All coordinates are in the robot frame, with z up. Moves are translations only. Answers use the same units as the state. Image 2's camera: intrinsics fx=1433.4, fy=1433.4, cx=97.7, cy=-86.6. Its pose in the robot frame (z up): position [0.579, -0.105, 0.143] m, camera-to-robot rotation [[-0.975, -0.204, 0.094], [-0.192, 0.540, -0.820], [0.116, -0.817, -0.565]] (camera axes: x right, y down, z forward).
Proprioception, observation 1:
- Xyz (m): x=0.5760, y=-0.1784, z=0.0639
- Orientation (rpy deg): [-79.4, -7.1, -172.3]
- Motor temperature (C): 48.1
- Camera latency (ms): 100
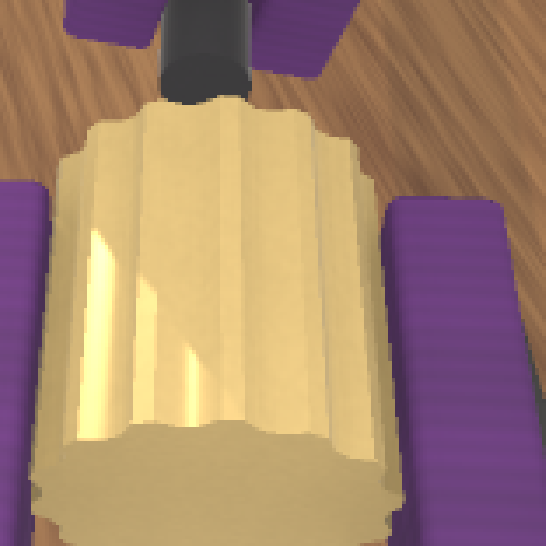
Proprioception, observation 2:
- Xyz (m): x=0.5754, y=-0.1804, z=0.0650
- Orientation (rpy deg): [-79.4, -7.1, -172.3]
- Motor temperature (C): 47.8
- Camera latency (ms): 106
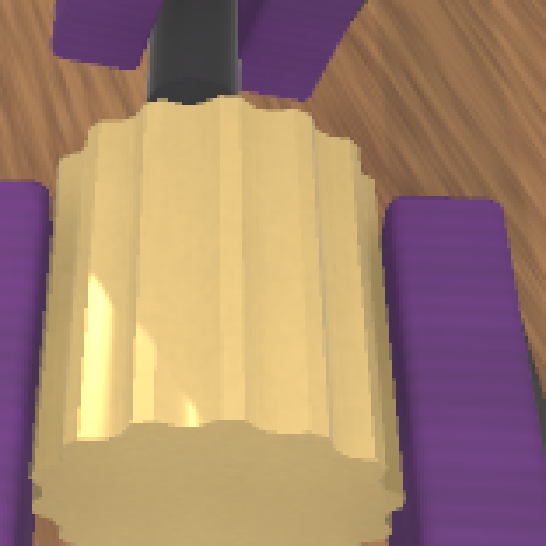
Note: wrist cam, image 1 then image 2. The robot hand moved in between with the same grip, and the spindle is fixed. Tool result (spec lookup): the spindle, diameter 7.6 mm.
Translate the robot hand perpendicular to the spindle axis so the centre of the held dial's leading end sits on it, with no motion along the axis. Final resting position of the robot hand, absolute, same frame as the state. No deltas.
x=0.5769, y=-0.1803, z=0.0641
